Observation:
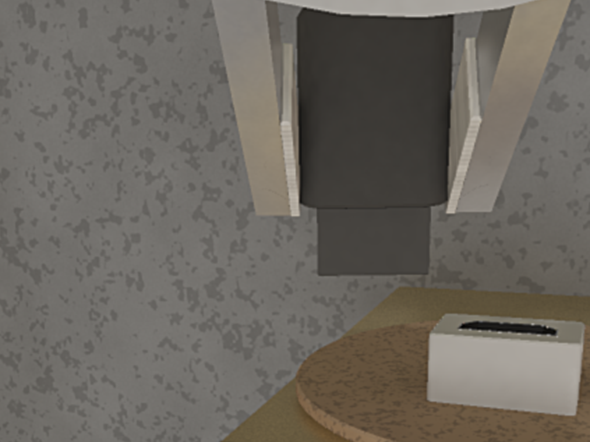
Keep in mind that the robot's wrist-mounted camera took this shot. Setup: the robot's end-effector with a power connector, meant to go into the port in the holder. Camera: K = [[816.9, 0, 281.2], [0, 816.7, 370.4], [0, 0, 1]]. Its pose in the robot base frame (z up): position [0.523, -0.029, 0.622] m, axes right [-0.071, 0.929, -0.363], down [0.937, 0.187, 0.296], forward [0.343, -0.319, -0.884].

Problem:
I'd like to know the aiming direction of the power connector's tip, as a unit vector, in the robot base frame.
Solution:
[0.99, 0.10, 0.00]
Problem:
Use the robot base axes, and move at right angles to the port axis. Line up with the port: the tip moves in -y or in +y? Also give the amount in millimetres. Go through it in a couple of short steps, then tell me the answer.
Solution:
Move right ≈ 27.6 mm, along [-0.10, 0.98, -0.17]
Move away from the camera ≈ 29.7 mm, along [0.02, -0.17, -0.98]
y: 27.6 × 0.98 + 29.7 × -0.17 = 22.0 mm
Answer: +y, 22.0 mm
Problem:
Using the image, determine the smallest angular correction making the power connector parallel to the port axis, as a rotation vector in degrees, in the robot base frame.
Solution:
[0, 0, 0]
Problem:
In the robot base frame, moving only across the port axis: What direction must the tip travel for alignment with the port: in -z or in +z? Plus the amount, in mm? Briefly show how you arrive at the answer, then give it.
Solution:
Move right ≈ 27.6 mm, along [-0.10, 0.98, -0.17]
Move away from the camera ≈ 29.7 mm, along [0.02, -0.17, -0.98]
z: 27.6 × -0.17 + 29.7 × -0.98 = -33.8 mm
Answer: -z, 33.8 mm
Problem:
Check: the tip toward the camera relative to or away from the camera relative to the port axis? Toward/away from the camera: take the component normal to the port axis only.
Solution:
Toward
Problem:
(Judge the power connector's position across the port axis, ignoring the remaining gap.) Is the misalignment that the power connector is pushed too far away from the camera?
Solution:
No
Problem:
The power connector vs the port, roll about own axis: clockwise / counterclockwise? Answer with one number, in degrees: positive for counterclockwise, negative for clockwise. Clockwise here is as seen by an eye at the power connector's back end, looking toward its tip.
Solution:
18
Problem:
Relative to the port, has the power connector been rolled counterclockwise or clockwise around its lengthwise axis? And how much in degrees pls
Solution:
Counterclockwise, 18 degrees
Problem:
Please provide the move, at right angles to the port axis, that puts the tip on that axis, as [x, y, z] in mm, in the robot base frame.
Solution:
[-2.3, 22.0, -34.0]
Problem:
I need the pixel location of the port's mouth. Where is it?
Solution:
[508, 327]
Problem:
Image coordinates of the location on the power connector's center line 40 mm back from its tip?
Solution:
[374, 43]
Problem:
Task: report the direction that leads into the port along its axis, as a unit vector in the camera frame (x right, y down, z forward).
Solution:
[0.02, 0.95, 0.31]
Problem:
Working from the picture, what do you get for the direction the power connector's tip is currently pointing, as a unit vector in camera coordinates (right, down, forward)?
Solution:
[0.02, 0.95, 0.31]
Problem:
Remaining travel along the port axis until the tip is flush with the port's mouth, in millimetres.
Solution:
18.1 mm
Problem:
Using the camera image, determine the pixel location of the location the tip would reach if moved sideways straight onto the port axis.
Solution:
[513, 246]
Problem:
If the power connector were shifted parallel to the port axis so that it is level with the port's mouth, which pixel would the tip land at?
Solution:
[371, 363]
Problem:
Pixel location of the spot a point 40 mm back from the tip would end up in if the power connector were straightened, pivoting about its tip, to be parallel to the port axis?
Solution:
[374, 43]
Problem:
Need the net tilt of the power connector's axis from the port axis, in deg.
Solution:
0 degrees
